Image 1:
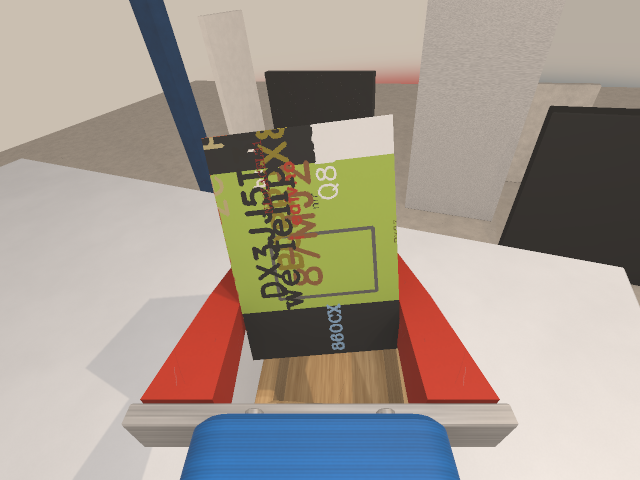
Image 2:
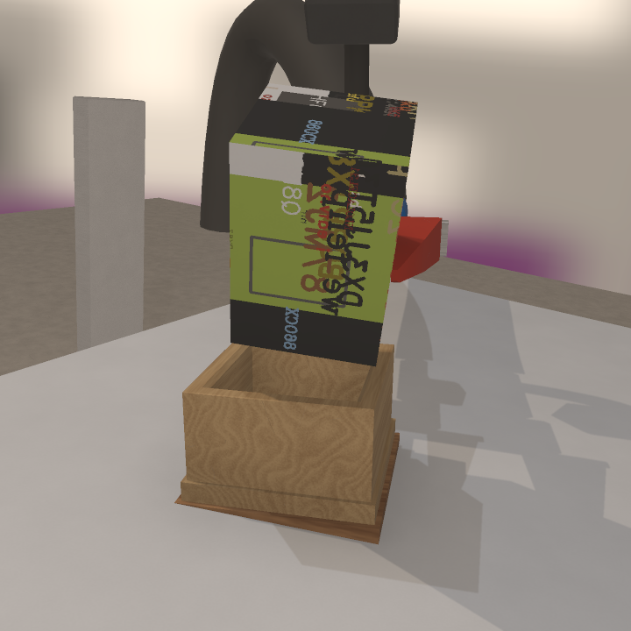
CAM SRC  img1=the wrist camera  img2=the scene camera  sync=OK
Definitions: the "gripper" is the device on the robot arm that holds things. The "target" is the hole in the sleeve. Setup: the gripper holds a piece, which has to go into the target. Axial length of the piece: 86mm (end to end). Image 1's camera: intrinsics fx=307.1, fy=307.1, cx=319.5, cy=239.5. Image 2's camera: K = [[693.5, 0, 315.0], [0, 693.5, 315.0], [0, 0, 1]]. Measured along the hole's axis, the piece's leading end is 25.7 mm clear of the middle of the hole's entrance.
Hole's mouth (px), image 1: (338, 342)
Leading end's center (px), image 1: (326, 312)
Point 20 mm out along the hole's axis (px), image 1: (340, 320)
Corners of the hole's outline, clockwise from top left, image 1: (289, 296), (389, 300), (405, 406), (272, 398)
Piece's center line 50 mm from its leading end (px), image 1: (313, 214)
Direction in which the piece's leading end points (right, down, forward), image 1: [0.12, 0.94, 0.33]
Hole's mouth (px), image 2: (298, 365)
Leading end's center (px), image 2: (314, 311)
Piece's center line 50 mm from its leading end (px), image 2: (323, 208)
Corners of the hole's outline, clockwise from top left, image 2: (251, 338), (375, 348), (356, 399), (208, 385)
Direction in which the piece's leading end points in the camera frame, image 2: [-0.07, 0.79, 0.61]
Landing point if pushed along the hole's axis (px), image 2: (314, 367)
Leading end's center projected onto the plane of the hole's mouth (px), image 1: (325, 342)
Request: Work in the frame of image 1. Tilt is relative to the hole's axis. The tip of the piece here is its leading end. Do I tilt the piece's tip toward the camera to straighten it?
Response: No.
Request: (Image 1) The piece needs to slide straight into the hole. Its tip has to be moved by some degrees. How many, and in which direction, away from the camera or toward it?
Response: 19 degrees, away from the camera.
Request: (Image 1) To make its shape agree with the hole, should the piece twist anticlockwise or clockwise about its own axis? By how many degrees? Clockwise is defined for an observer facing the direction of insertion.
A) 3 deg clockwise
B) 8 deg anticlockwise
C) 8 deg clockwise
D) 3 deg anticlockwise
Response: A
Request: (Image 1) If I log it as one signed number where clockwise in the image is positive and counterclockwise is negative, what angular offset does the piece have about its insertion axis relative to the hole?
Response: -3°
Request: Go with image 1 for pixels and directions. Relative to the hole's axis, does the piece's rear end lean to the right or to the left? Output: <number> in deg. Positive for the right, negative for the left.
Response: -8
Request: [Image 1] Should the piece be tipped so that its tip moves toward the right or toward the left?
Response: Its tip should move toward the left.
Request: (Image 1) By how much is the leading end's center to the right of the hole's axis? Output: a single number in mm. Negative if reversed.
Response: -7.3
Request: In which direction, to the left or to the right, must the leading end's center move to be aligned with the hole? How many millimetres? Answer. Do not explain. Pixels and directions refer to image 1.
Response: Right, 7.3 mm
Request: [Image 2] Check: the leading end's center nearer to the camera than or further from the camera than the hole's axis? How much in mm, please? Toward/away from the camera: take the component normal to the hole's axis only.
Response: Nearer, 1.5 mm
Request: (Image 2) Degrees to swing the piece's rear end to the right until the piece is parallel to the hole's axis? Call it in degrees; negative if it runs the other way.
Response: -3
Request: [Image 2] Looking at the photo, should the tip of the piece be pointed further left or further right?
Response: It should be pointed further right.
